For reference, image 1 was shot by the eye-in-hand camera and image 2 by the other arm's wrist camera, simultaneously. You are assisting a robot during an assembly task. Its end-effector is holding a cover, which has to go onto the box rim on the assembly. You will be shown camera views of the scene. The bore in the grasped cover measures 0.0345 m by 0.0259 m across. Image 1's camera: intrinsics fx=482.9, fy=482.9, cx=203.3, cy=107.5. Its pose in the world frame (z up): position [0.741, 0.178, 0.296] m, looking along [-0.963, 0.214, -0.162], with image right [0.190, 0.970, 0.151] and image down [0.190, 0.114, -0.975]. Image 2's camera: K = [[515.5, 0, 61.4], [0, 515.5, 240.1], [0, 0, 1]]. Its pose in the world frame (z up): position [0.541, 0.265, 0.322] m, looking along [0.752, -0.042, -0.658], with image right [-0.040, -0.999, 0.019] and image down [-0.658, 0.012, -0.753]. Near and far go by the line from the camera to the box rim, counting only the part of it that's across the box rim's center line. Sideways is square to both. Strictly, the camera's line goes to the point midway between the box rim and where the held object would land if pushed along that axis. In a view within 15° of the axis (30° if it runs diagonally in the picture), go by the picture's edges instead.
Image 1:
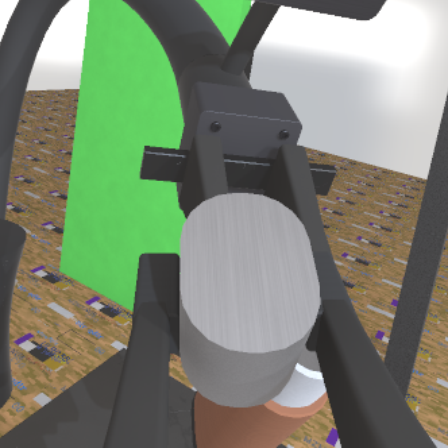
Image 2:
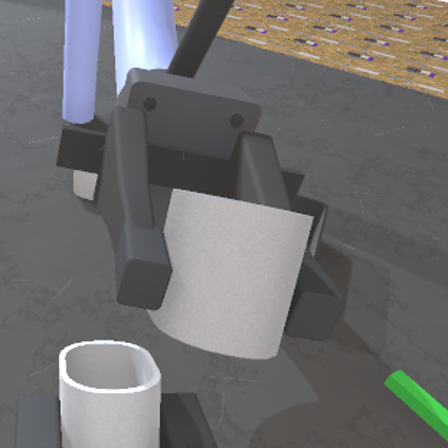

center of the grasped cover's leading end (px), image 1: (235,326)
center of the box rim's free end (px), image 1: (311,321)
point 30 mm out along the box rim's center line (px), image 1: (353,270)
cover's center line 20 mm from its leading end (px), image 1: (242,291)
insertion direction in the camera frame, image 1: [-0.23, 0.73, 0.64]
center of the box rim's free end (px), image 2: (107,363)
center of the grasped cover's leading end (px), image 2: (207,328)
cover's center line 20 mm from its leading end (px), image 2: (225,254)
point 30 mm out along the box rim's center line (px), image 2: (108,246)
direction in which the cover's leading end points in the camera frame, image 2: [-0.19, 0.97, 0.16]
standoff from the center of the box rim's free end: 7.0 mm
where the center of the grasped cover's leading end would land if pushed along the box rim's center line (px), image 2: (206,353)
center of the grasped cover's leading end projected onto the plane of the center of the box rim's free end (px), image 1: (228,337)

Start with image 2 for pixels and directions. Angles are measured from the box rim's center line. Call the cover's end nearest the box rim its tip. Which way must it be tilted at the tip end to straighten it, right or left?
right

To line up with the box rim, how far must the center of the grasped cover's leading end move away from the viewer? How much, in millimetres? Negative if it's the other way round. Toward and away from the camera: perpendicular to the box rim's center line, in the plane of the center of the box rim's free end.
-11.3

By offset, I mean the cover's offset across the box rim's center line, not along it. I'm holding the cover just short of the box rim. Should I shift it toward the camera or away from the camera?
I should shift it toward the camera.

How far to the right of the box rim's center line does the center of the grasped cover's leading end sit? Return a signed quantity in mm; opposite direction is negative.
+24.9

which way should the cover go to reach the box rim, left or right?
left

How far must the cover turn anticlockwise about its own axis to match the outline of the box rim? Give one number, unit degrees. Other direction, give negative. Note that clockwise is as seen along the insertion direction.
+2

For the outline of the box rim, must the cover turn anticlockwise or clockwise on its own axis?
anticlockwise

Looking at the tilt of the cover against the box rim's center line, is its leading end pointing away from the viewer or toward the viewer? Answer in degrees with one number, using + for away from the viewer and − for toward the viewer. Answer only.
-3

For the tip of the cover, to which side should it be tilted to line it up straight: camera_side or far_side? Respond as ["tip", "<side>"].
["tip", "far_side"]

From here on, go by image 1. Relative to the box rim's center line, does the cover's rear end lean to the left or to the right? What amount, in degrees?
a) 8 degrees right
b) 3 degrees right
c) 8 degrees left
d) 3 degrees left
c

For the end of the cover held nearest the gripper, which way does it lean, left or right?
left

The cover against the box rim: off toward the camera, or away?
toward the camera
